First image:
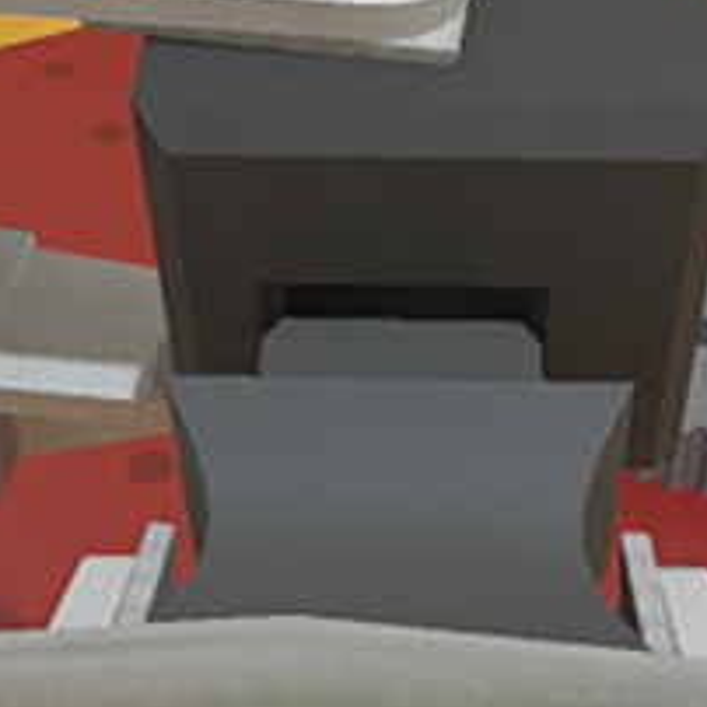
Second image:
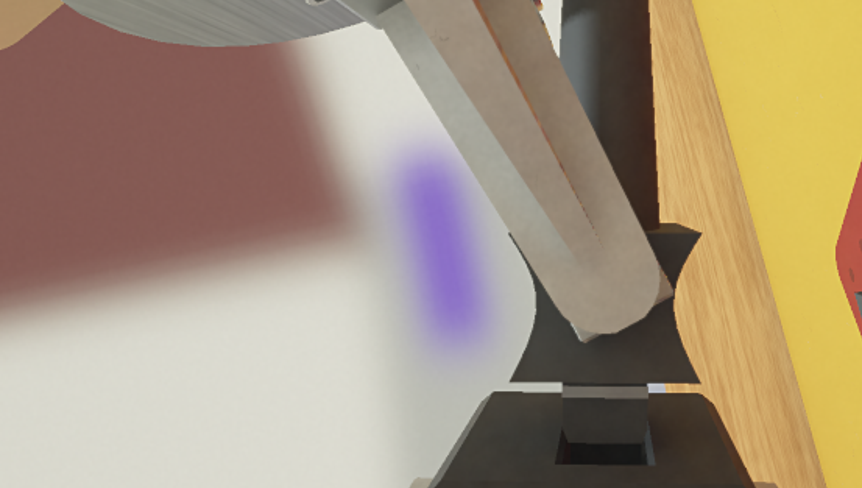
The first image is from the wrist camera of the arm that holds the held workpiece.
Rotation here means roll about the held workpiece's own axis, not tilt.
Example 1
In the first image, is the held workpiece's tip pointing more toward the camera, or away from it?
Away
